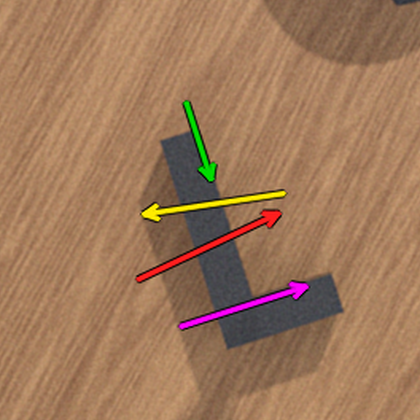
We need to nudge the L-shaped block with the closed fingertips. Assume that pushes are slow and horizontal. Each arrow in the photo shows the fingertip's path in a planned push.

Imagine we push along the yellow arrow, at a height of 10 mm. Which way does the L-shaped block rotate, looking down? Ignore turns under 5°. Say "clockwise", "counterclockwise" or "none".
counterclockwise

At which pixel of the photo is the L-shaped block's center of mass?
[236, 256]

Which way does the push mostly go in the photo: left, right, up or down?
left

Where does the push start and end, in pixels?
From [283, 193] to [144, 214]
